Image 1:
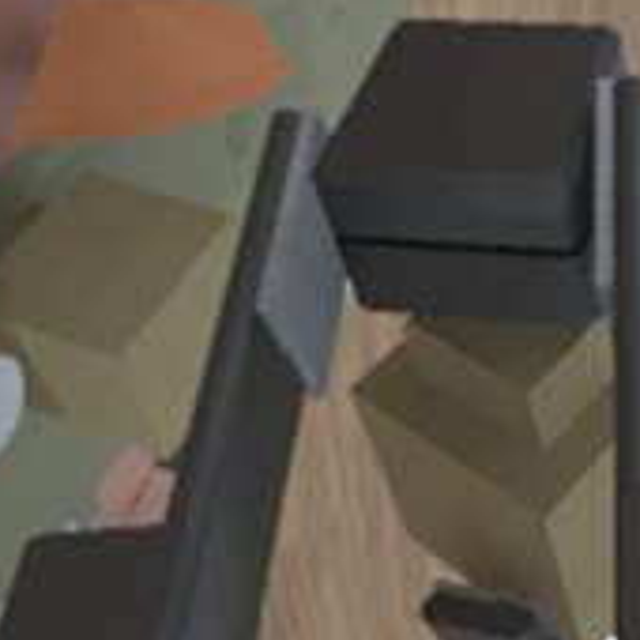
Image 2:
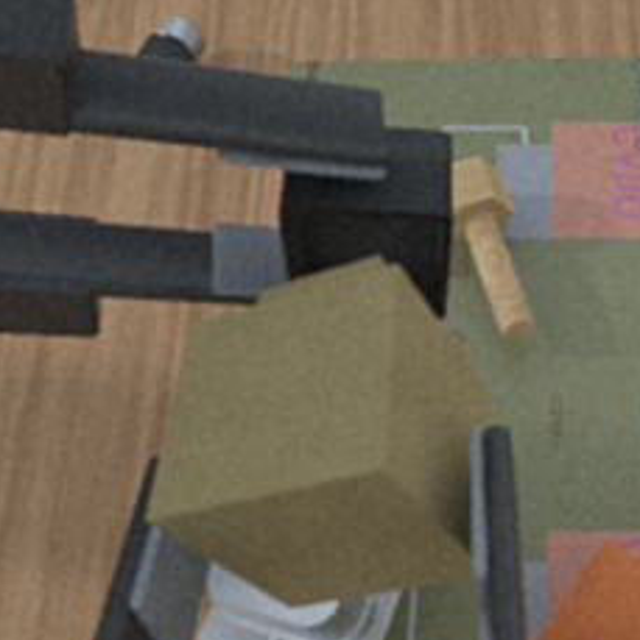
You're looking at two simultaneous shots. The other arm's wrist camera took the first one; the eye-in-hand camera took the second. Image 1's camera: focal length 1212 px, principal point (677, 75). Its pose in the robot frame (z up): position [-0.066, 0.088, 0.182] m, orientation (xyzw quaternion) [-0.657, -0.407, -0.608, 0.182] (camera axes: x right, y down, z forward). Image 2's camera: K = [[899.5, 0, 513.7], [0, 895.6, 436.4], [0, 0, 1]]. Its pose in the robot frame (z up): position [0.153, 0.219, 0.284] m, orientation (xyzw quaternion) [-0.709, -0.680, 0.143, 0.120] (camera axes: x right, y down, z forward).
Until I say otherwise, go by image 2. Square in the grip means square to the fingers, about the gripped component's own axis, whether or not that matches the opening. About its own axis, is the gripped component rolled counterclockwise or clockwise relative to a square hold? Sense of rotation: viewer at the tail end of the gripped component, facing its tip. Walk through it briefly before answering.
Across its tip, its midline runs from (299, 327) to (410, 297)
Square in the fingers, that would run from (292, 316) to (415, 309)
So it's rolled about 17° counterclockwise
So: Counterclockwise

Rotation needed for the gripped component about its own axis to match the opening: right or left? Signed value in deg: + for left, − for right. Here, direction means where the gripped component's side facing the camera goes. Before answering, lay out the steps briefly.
Across its tip, its midline runs from (299, 327) to (410, 297)
Matched to the opening, that would run from (289, 309) to (416, 316)
So it's rolled about 28° left
So: -28

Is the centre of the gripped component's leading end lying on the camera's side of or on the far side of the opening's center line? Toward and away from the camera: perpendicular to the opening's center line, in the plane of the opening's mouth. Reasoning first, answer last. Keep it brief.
Image 2: tip at (353, 312), opening at (368, 268)
Image 1: tip at (523, 299), opening at (505, 227)
Let g be the gap along the axis, d the offset away from image 2's camera, and s the offset to the right in image 2
s ≈ -2.3 mm
In image 2 it looks 8.4 mm out along the axis: 0.76 g + 0.65 d + 0.01 s = 8.4
In image 1 it looks 0.1 mm across the axis (right is positive): -0.93 d + 0.36 s = 0.1
Solving: g = 11.9 mm, d = -1.0 mm
So: Camera's side

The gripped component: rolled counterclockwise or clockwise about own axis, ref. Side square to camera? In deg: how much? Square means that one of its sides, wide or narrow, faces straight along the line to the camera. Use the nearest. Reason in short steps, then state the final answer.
Across its tip, its midline runs from (299, 327) to (410, 297)
Square to the camera, that would run from (289, 305) to (416, 320)
So it's rolled about 33° counterclockwise
So: Counterclockwise, 33 degrees

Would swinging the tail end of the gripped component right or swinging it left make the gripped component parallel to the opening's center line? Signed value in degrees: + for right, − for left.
+2

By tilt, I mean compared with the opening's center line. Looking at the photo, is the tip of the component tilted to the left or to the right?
To the right.

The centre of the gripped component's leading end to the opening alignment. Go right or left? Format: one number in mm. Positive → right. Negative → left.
+2.3
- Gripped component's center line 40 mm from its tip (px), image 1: (568, 472)
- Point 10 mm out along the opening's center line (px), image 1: (517, 277)
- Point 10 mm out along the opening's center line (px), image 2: (366, 309)
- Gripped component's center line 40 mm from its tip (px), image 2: (334, 501)
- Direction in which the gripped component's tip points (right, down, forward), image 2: [-0.02, -0.85, 0.53]
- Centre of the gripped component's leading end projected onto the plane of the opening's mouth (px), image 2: (356, 264)
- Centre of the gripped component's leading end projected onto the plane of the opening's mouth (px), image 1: (509, 239)

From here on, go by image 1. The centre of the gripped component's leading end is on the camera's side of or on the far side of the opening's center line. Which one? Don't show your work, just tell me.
Camera's side

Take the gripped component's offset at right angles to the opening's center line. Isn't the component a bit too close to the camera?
Yes

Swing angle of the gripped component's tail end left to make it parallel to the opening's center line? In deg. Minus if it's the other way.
+1

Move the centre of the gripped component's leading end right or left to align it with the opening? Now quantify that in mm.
Left, 0.1 mm

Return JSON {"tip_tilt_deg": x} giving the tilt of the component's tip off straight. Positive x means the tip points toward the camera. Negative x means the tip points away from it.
{"tip_tilt_deg": -2}
